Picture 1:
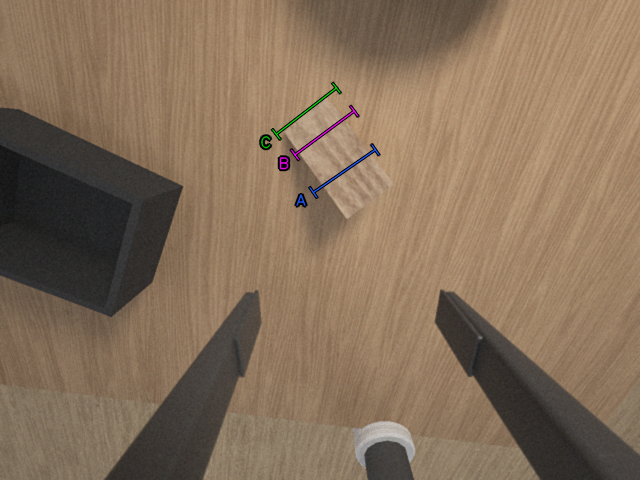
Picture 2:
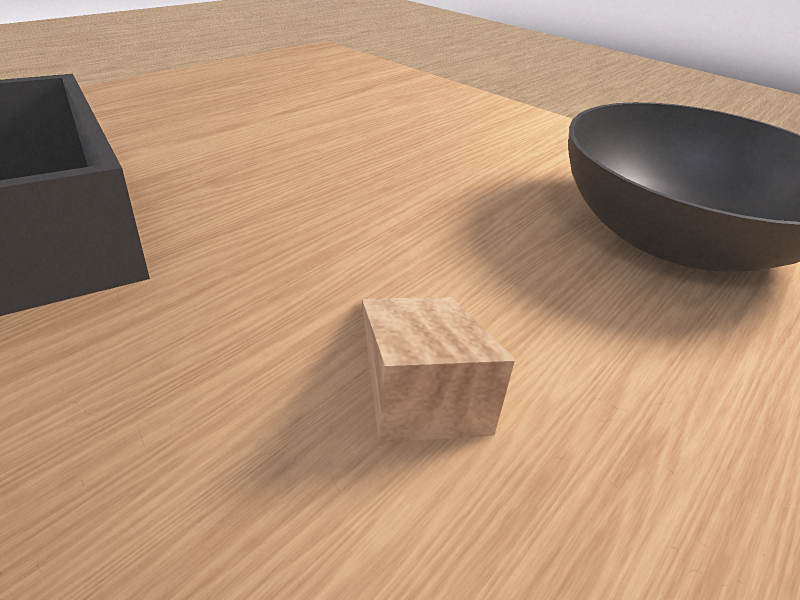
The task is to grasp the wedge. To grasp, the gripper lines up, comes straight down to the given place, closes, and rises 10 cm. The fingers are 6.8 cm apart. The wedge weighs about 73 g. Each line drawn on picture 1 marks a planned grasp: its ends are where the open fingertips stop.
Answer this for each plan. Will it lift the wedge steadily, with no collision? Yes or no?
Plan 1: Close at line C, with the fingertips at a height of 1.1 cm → No
